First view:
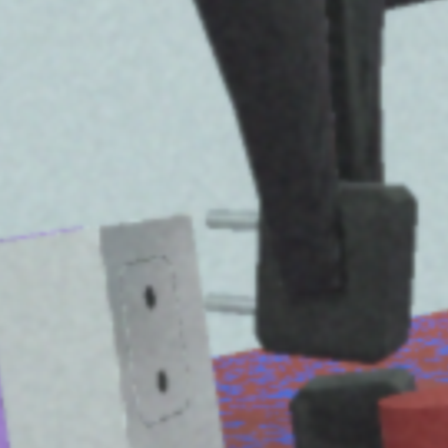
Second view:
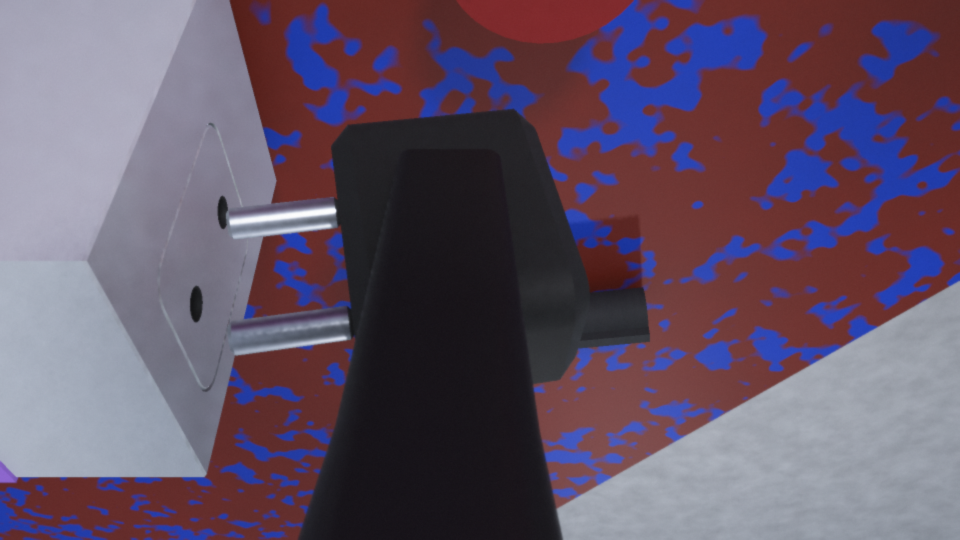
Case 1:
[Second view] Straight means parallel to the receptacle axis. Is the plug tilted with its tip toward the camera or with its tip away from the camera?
It's tilted 9° with its tip toward the camera.
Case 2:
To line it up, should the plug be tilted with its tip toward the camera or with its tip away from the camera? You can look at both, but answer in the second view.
Tilt it 9° with its tip away from the camera.
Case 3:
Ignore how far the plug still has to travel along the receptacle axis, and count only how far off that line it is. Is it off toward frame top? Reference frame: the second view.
No
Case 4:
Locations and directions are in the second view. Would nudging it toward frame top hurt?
No
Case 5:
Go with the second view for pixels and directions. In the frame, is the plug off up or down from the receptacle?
down
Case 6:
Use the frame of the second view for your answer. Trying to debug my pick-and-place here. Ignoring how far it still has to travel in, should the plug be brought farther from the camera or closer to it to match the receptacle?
Farther
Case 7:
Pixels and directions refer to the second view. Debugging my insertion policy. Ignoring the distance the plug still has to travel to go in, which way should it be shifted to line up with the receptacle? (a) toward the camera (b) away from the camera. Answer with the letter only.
b
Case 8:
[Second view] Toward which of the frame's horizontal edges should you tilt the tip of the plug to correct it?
Toward the top edge
